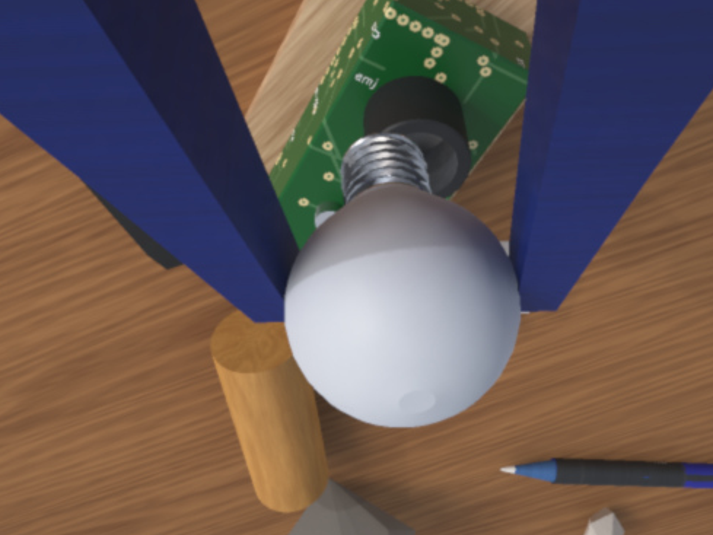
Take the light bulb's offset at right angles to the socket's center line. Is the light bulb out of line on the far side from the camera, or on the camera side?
On the camera side, 8.9 mm.
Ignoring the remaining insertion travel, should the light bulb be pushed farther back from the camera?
Yes.
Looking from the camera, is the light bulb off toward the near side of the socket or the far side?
Near side
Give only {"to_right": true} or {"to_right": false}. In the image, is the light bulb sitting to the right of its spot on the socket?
{"to_right": false}
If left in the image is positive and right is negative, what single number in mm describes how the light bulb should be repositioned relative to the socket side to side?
-6.0 mm
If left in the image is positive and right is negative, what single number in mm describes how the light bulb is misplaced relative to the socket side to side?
+6.0 mm
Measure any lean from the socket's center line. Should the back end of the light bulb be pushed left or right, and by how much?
Left, 3°
